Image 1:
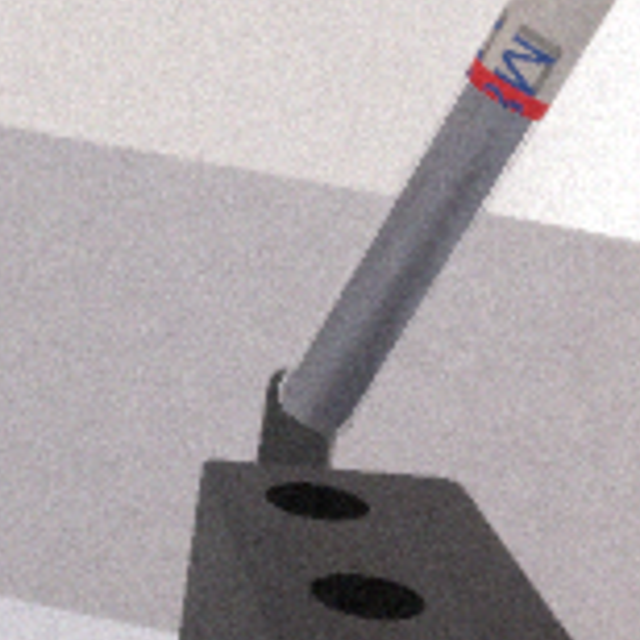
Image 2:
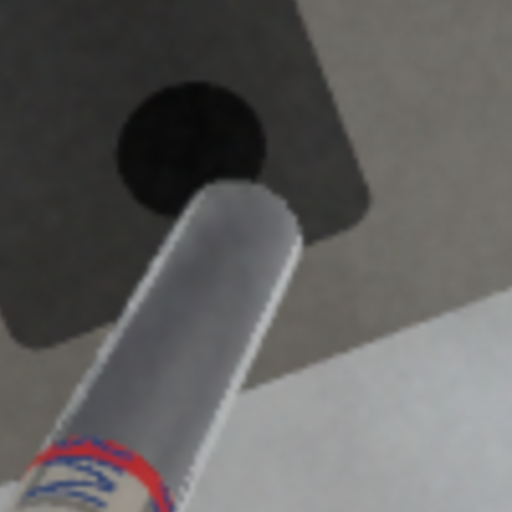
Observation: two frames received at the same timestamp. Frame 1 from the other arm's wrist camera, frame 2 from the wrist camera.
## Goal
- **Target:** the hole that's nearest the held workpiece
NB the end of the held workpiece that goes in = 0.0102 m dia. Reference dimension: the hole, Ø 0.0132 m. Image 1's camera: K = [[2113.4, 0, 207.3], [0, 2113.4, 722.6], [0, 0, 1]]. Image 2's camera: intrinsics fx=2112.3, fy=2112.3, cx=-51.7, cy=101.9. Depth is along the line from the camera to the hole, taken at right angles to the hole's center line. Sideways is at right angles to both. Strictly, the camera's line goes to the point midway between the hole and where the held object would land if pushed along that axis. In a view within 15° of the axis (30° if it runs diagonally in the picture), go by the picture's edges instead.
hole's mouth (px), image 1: [317, 501]
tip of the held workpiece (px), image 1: [310, 414]
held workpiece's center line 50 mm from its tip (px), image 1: [530, 51]
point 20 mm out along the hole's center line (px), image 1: [342, 344]
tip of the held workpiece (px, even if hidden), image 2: [242, 232]
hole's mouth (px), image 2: [191, 151]
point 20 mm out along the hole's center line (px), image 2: [227, 253]
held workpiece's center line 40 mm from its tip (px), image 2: [115, 473]
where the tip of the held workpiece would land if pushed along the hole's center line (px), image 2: [224, 183]
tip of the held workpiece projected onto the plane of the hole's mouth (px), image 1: [298, 488]
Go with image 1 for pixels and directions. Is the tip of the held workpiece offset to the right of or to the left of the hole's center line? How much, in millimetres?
left, 3 mm
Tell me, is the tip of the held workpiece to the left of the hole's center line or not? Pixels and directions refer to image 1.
yes
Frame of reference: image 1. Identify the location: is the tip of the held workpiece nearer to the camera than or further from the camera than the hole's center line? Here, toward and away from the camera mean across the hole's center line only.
further
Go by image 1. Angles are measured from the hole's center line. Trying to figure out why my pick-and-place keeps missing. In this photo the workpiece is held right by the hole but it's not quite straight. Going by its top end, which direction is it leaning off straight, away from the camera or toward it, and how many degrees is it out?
Toward the camera, 4.1°
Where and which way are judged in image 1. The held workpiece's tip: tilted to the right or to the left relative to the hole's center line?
left
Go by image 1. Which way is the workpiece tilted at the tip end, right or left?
Left
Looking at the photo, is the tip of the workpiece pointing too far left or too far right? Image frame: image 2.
It's pointing too far right.
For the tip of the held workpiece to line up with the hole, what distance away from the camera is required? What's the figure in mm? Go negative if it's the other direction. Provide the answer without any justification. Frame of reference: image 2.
-4
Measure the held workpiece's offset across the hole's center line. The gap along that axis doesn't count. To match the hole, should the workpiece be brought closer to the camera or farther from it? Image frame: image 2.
Closer
